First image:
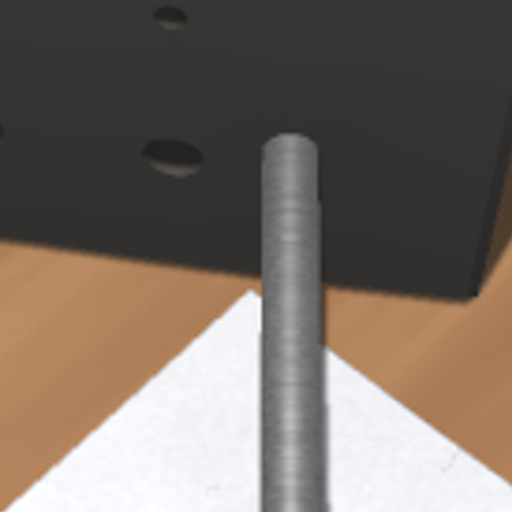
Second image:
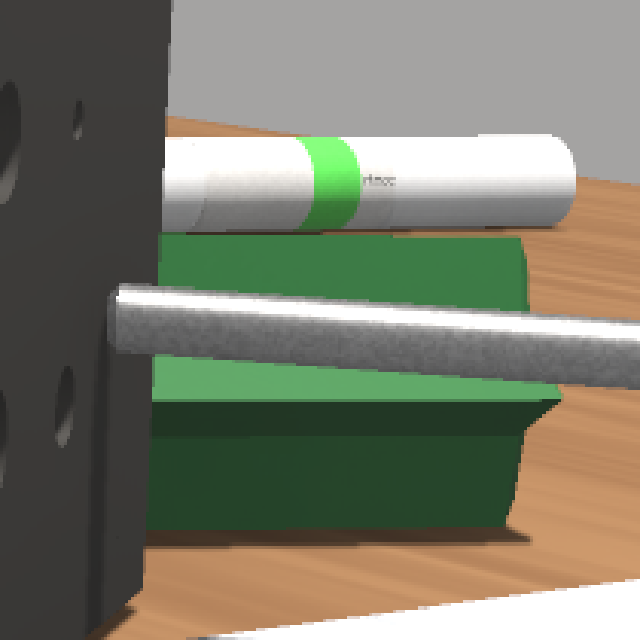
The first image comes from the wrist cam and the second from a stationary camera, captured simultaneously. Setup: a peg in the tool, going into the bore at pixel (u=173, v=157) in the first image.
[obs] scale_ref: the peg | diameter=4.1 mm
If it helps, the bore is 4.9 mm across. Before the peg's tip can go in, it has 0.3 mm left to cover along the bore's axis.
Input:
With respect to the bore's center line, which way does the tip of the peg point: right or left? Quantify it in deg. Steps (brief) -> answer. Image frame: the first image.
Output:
Tip at (290, 144)
20 mm back along its center line: (290, 376)
If it were straight, that would be at (253, 373)
The difference has a component of 36.9 px right
At about 14.62 px/mm, that's 36.9 / 14.62 = 2.5 mm
Its rear end leans asin(2.5 / 20) = 7° that way, so its tip points left
So: left, 7°

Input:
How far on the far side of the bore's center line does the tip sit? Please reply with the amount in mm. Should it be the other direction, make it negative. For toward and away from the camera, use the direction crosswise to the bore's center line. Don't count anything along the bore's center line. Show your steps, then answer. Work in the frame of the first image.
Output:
The first image: tip at (290, 144), bore at (173, 157)
The second image: tip at (108, 316), bore at (65, 406)
Let g be the gap along the axis, d the offset away from the first image's camera, and s the offset to the right in the first image
s ≈ 8.6 mm
In the first image it looks -2.8 mm out along the axis: 0.82 g + 0.57 d - 0.02 s = -2.8
In the second image it looks -5.6 mm across the axis (down is positive): 1.0 d - 0.07 s = -5.6
Solving: g = 0.3 mm, d = -5.0 mm
So: -5.0
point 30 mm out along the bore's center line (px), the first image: (102, 504)
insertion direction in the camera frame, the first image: [0.08, -0.69, 0.72]
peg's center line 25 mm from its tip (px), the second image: (531, 347)
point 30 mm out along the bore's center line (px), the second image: (586, 455)
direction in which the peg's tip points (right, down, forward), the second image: [-0.97, -0.06, 0.23]
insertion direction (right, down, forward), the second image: [-0.93, -0.06, 0.35]
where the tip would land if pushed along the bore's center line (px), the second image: (103, 316)
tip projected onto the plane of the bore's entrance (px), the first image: (290, 140)

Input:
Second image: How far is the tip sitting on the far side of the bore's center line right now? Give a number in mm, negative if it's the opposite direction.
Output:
8.3

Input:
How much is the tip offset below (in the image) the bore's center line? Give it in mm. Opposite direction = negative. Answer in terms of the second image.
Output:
-5.5
